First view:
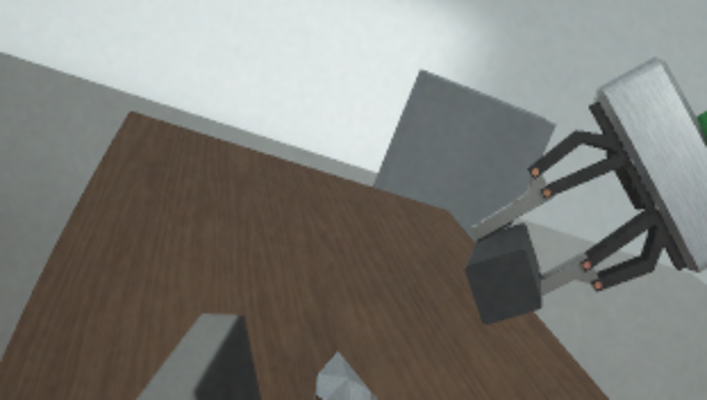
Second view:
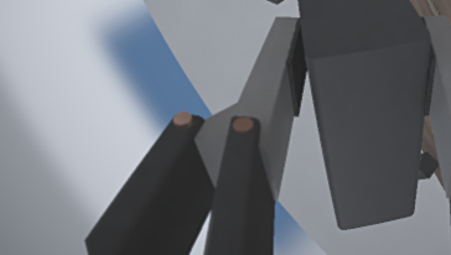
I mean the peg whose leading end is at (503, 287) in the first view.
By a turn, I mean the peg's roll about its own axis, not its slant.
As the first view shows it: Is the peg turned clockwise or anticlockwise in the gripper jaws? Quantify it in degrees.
Clockwise, 11.6 degrees

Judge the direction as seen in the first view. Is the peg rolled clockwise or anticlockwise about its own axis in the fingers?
Clockwise

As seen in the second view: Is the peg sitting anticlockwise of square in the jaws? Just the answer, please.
Yes
